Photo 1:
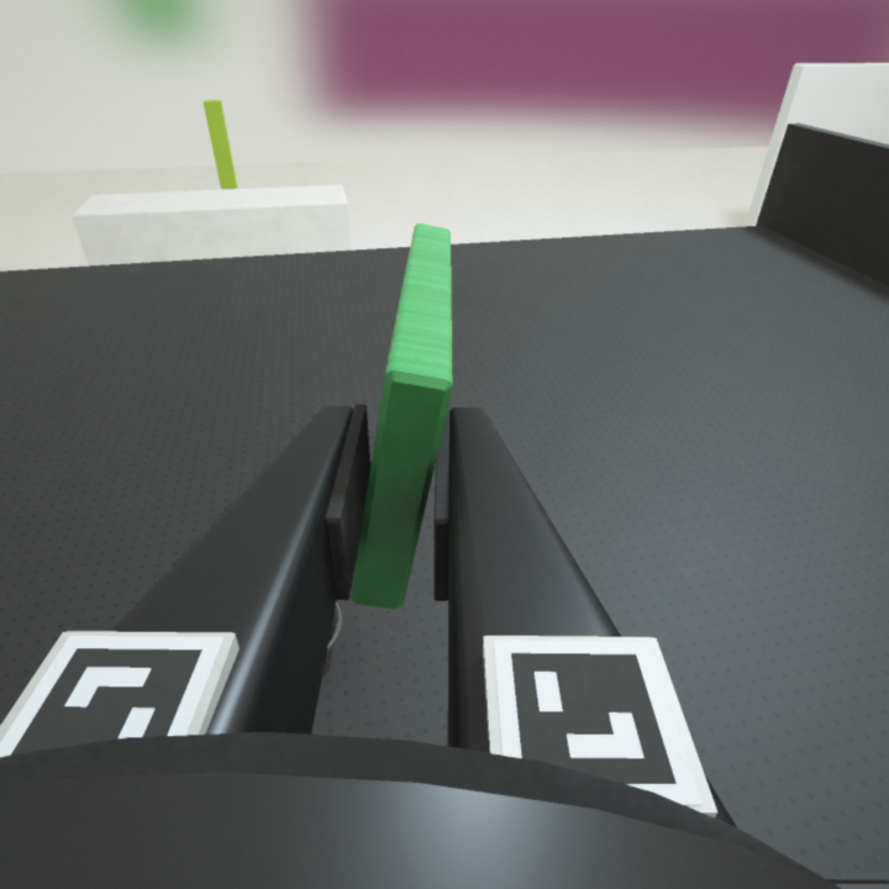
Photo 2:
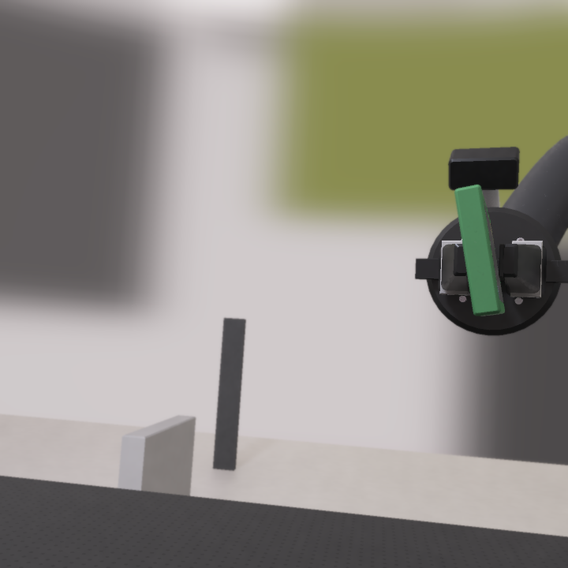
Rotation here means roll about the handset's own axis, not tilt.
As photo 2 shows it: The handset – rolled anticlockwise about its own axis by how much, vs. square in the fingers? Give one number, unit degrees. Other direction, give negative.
+10
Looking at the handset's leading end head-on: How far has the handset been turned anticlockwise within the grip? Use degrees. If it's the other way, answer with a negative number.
+10
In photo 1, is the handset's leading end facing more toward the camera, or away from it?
Away
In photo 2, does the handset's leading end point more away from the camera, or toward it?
Toward
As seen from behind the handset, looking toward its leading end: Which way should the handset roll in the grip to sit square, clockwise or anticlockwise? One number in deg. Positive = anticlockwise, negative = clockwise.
+10
